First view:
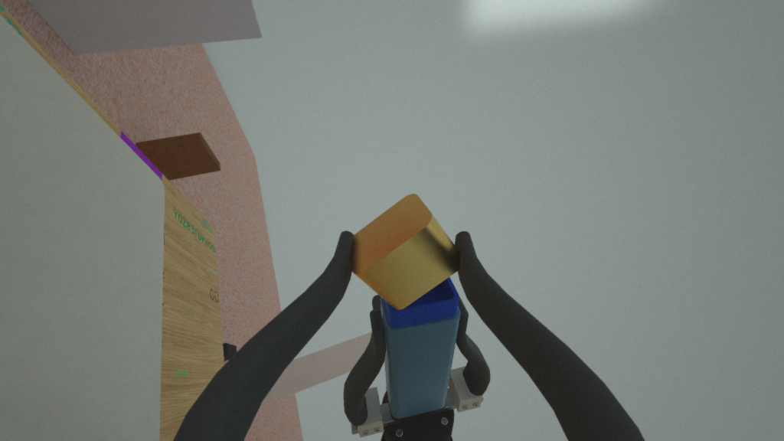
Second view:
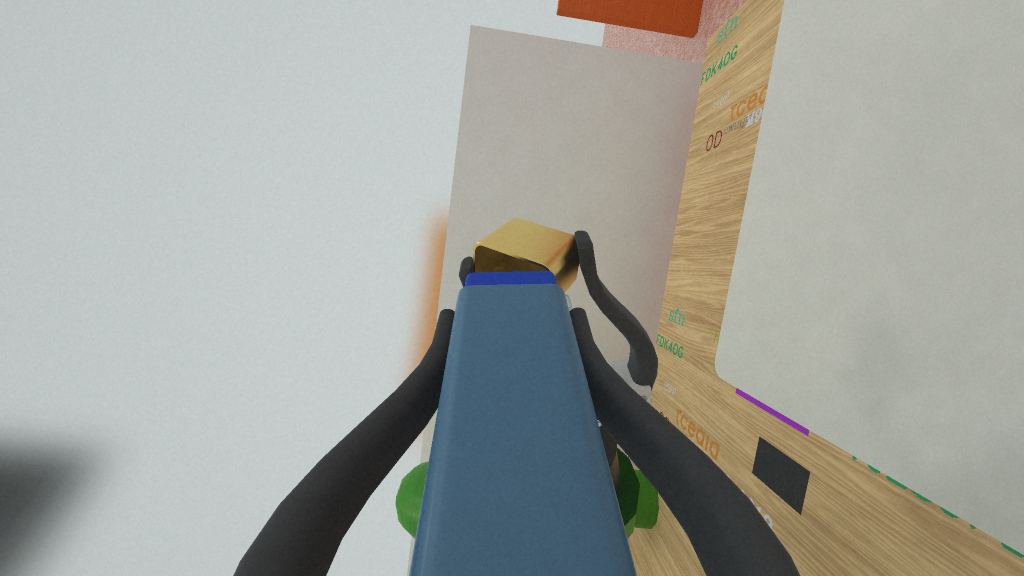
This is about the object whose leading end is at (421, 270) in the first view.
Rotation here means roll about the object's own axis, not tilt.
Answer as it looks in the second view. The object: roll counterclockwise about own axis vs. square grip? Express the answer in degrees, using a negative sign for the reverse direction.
-20

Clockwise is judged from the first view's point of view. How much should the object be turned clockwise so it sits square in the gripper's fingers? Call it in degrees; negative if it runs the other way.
20

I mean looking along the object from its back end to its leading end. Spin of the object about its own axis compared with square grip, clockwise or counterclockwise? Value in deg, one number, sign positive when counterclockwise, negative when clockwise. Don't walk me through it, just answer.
20
